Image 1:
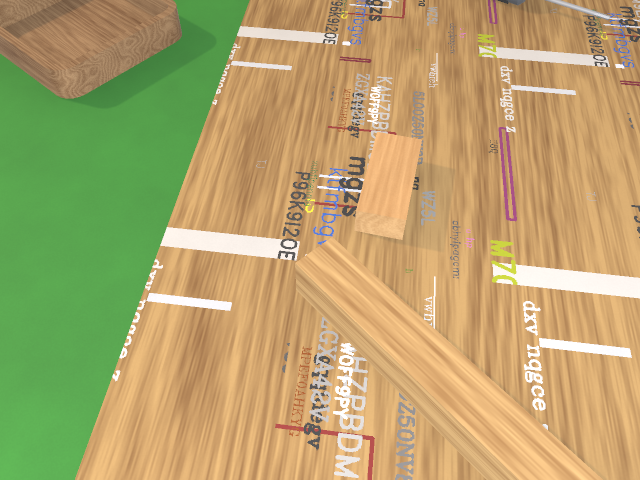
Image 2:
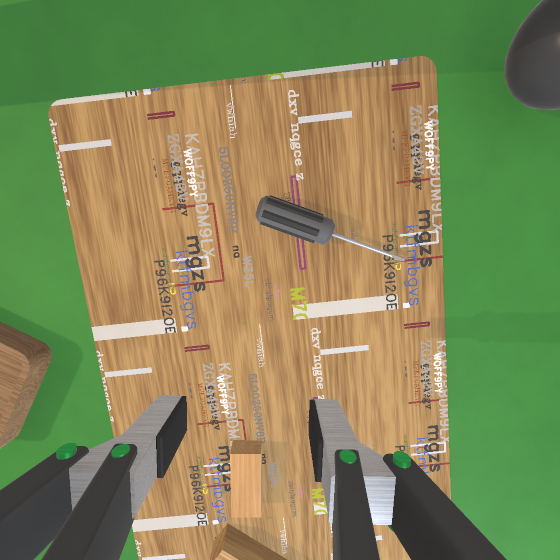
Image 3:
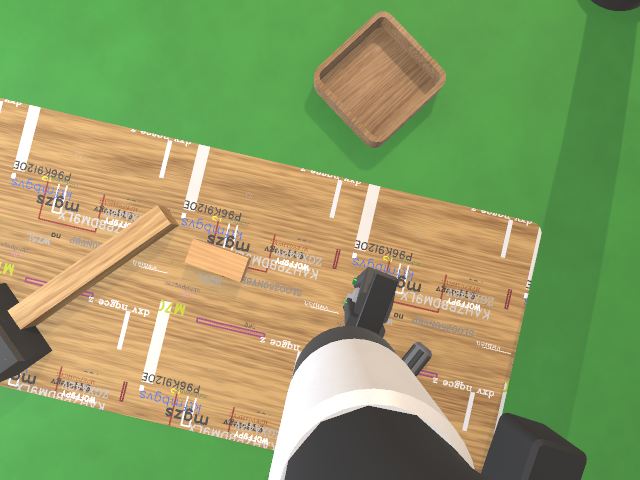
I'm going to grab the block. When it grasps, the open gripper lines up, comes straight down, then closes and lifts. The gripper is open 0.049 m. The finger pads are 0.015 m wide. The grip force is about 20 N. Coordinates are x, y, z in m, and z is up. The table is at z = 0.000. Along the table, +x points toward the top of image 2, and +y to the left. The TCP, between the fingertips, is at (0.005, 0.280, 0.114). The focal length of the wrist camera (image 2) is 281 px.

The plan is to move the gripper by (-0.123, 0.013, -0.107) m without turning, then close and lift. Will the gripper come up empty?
No.

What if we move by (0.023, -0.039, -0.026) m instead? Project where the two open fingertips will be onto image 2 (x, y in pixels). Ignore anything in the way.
(284, 336) and (385, 339)

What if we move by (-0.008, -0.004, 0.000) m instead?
(198, 431) and (319, 434)
